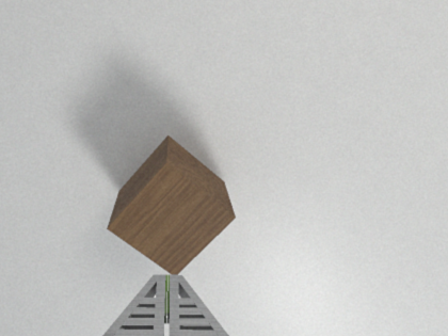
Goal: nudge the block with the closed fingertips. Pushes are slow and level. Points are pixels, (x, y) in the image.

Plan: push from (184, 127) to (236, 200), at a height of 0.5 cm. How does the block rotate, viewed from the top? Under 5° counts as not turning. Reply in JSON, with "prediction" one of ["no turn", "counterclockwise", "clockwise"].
{"prediction": "clockwise"}
